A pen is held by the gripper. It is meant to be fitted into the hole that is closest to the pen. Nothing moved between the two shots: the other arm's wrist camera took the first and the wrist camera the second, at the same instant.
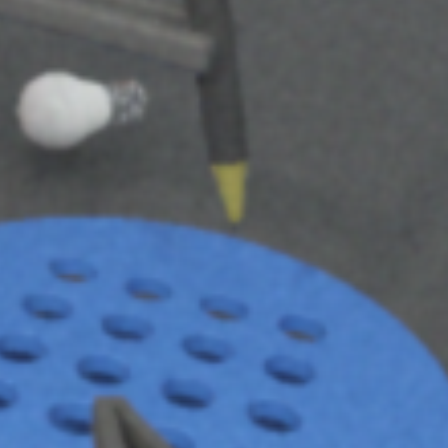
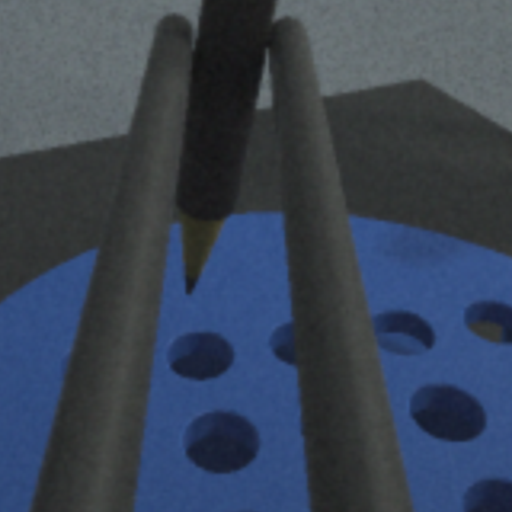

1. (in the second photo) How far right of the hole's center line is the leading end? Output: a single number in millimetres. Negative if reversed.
-5.7
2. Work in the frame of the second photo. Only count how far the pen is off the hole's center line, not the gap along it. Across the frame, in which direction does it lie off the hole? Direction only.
left
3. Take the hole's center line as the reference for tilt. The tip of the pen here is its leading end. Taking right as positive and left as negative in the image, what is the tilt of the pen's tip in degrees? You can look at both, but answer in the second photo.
-7°
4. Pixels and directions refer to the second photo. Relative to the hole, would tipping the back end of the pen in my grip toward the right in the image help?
No
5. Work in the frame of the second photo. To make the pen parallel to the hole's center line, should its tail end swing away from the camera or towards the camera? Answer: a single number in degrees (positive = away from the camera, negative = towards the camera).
14
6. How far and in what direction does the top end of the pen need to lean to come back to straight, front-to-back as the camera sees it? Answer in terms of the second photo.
14° away from the camera
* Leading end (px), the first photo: [237, 237]
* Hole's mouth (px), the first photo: [207, 347]
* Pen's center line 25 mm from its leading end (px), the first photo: [226, 146]
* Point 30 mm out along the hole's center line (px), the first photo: [227, 244]
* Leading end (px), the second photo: [188, 292]
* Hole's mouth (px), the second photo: [220, 439]
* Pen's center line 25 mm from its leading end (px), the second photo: [207, 183]
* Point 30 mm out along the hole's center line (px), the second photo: [222, 292]
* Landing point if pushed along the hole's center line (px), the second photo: [187, 436]
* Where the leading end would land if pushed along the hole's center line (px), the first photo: [218, 337]
